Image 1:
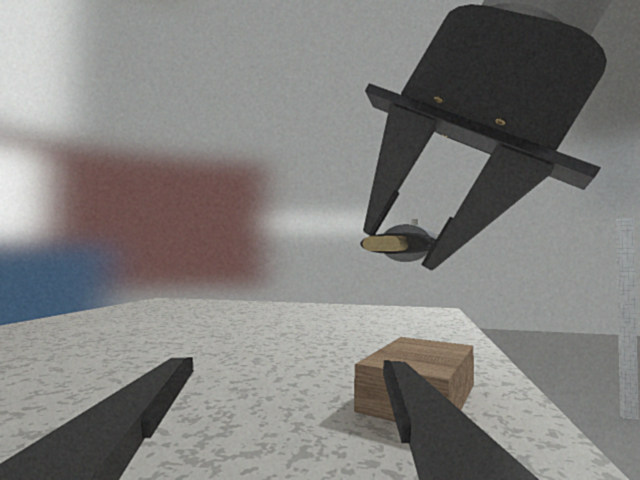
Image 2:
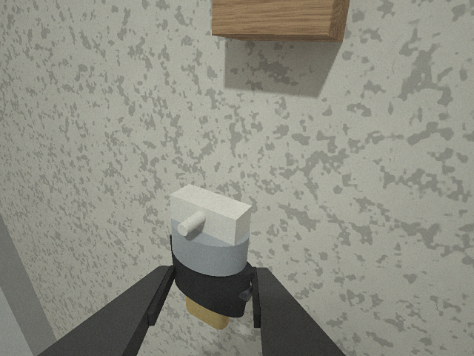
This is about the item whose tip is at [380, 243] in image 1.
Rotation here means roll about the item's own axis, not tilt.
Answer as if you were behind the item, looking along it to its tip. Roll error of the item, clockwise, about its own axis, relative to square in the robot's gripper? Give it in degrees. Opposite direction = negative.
29
